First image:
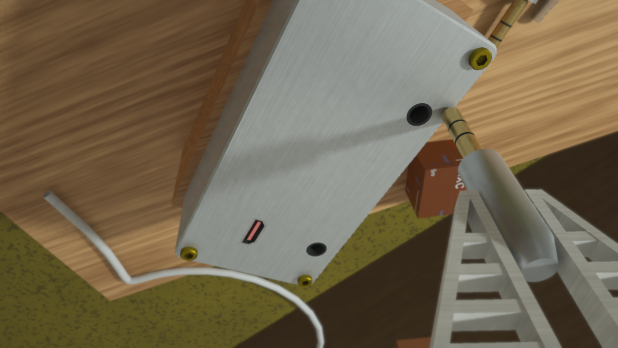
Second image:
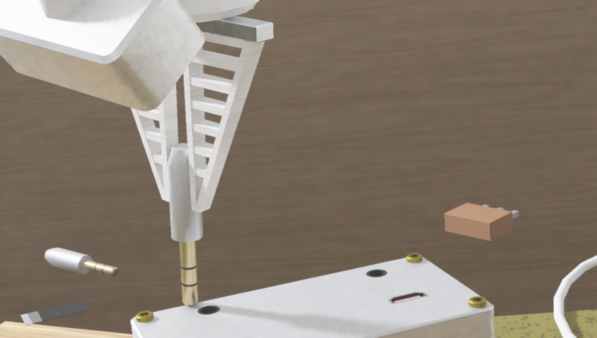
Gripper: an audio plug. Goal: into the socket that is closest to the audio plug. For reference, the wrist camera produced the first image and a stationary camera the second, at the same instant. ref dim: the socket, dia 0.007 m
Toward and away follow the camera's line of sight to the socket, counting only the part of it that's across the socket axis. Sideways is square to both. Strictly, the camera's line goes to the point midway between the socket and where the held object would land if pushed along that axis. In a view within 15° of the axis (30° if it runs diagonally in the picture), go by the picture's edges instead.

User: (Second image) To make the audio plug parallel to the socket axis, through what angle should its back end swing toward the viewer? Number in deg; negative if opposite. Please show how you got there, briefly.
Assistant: If it were straight, the audio plug would be seen about 67° from end-on
It's seen about 63° from end-on
Its back end leans 67 - 63 = 4° toward the viewer, so its tip points away from the viewer
Answer: -4
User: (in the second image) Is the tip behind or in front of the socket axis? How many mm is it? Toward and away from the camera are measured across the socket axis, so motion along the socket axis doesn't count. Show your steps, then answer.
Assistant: The second image: tip at (190, 303), socket at (208, 310)
The first image: tip at (450, 113), socket at (419, 114)
Let g be the gap along the axis, d the offset away from the second image's camera, and s the offset to the right in the second image
s ≈ -7.0 mm
In the second image it looks 3.6 mm out along the axis: 0.92 g + 0.39 d = 3.6
In the first image it looks 5.5 mm out along the axis: 0.6 g + 0.78 d + 0.18 s = 5.5
Solving: g = 0.4 mm, d = 8.4 mm
Answer: Behind, 8.4 mm
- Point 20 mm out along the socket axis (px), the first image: (440, 147)
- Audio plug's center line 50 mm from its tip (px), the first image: (507, 214)
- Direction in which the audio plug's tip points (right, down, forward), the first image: [-0.02, -0.63, 0.78]
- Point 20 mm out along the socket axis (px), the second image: (203, 263)
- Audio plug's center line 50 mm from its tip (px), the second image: (184, 188)
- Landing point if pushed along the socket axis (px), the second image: (190, 304)
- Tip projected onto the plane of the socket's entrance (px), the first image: (449, 113)
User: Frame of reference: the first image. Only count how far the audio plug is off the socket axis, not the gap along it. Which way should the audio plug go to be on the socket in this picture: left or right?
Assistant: left
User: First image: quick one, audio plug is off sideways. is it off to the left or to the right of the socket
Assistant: to the right
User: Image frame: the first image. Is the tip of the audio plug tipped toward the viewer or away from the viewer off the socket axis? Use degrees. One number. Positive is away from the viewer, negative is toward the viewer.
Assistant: 4
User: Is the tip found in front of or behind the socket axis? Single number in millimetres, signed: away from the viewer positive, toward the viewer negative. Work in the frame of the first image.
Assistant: 7.1
